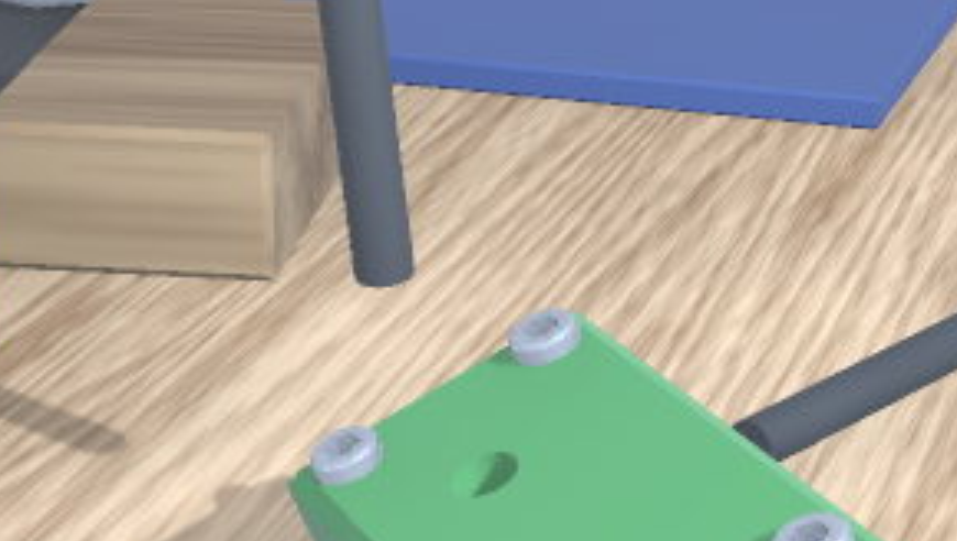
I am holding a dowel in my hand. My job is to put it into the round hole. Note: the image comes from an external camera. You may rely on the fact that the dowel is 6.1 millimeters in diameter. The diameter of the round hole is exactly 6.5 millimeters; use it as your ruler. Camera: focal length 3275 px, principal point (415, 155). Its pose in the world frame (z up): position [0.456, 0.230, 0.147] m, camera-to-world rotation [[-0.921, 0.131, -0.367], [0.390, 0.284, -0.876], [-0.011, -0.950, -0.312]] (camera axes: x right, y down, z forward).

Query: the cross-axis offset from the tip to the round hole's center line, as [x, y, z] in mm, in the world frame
[6.4, 34.4, -2.7]
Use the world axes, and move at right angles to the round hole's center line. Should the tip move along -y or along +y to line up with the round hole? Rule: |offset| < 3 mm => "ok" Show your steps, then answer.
Move right ≈ 0.8 mm, along [-0.90, 0.22, 0.38]
Move farther from the camera ≈ -35.1 mm, along [-0.20, -0.98, 0.08]
y: 0.8 × 0.22 + -35.1 × -0.98 = 34.6 mm
Answer: +y
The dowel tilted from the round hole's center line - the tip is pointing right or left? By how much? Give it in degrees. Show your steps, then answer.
Tip at (384, 273)
20 mm back along its center line: (360, 90)
If it were straight, that would be at (308, 107)
The difference has a component of 54.5 px right
At about 10.28 px/mm, that's 54.5 / 10.28 = 5.3 mm
Its tail end leans asin(5.3 / 20) = 15° that way, so its tip points left
Answer: left, 15°
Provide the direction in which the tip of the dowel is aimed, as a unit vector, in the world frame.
[-0.13, -0.06, -0.99]
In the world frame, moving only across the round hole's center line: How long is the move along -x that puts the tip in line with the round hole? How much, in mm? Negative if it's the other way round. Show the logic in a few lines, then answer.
Move right ≈ 0.8 mm, along [-0.90, 0.22, 0.38]
Move farther from the camera ≈ -35.1 mm, along [-0.20, -0.98, 0.08]
x: 0.8 × -0.9 + -35.1 × -0.2 = 6.3 mm
Answer: -6.3
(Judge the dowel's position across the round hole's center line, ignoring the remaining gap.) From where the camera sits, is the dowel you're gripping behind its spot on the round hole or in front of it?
Behind
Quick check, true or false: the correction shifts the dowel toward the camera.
True
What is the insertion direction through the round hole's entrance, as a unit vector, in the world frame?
[-0.39, 0.00, -0.92]
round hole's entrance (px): (484, 474)
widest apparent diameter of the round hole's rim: 72 px
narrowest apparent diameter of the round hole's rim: 37 px
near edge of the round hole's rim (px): (492, 491)
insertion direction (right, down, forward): [0.37, 0.83, 0.43]
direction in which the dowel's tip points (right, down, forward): [0.11, 0.91, 0.41]
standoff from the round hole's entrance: 4.9 mm
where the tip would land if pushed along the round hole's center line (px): (402, 313)
